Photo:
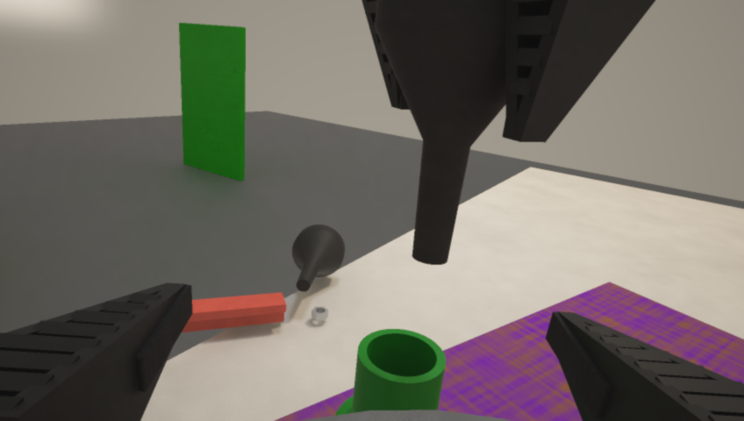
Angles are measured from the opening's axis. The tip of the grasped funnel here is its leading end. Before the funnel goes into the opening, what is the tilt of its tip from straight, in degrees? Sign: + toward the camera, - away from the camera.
+3°
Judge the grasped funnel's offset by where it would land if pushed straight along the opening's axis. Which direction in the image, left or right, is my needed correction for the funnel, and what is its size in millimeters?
Left, 3.7 mm
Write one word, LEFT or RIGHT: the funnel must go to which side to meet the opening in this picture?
LEFT
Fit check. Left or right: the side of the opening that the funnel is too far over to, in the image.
Right
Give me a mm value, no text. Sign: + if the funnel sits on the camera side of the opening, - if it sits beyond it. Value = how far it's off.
-3.2
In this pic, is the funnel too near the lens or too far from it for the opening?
Too far
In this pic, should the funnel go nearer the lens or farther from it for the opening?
Nearer
